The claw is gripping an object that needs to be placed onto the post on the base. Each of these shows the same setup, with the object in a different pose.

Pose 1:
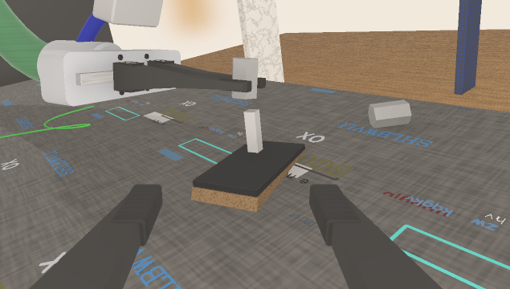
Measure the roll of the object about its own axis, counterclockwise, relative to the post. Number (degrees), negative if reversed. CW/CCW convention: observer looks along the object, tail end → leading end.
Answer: 4.0
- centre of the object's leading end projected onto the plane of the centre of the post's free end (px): (245, 111)

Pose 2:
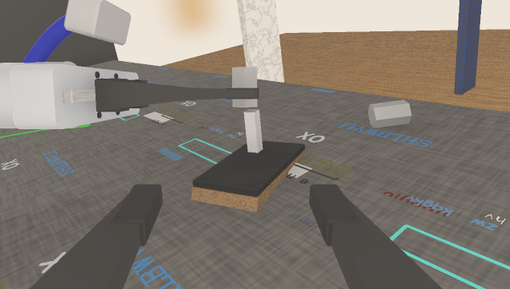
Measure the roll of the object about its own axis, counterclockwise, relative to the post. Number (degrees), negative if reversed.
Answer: -1.4
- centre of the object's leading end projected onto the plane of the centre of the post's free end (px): (245, 112)

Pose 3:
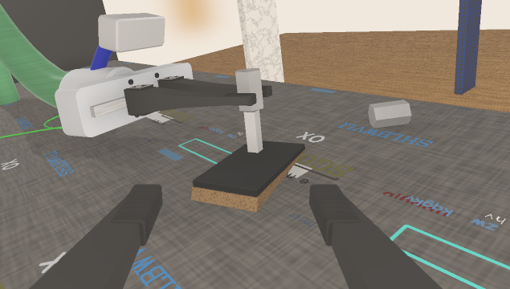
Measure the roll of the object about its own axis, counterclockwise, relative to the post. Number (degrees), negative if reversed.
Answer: 0.0
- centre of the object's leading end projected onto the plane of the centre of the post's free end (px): (251, 110)

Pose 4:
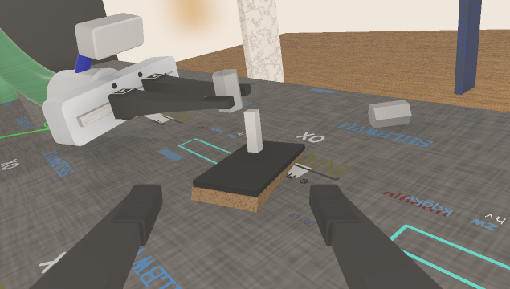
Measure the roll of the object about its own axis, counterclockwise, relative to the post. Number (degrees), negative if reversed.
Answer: -3.6
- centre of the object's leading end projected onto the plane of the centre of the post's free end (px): (231, 109)

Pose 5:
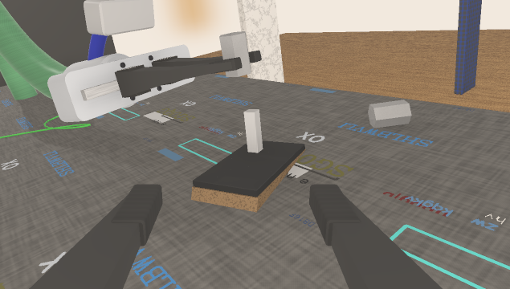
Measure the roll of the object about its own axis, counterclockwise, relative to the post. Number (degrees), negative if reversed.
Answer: -3.8
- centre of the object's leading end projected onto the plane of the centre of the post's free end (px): (242, 112)

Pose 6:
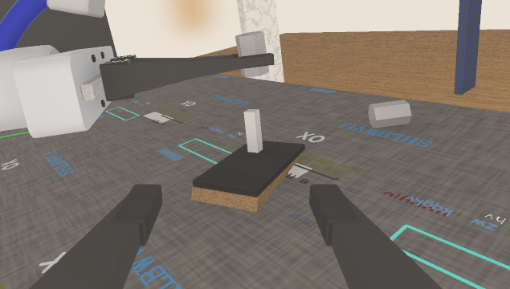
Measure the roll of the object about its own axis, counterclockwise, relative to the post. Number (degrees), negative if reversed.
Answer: 14.3
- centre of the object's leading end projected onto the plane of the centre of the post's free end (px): (258, 110)

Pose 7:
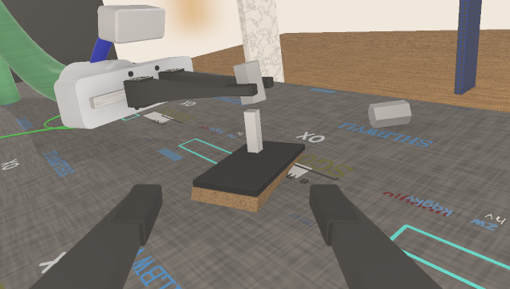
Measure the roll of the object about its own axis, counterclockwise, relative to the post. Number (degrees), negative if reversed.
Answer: -4.8
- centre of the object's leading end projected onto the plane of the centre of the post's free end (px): (255, 110)

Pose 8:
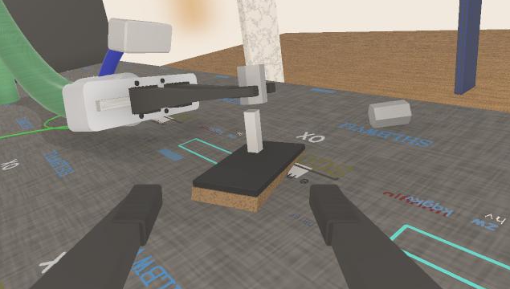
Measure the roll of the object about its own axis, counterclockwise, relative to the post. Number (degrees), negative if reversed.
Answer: -24.4
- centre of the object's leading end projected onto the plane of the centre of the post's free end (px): (254, 109)
